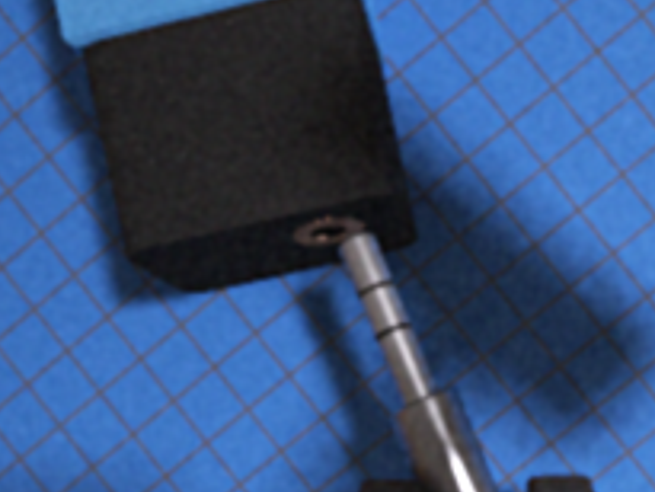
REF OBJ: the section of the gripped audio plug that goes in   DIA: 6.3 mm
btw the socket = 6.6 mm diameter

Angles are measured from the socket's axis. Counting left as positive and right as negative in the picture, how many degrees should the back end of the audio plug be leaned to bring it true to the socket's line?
11°
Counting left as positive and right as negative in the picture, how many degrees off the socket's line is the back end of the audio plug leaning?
-11°
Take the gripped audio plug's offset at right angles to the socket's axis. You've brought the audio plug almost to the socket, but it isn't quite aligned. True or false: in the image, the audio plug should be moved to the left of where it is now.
True
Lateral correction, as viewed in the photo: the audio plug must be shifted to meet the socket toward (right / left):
Left
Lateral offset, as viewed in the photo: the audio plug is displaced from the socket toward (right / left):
Right
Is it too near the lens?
Yes
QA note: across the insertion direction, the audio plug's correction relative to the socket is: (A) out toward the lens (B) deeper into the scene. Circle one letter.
B
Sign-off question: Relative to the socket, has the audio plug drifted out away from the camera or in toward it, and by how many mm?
In toward the camera, 7.7 mm
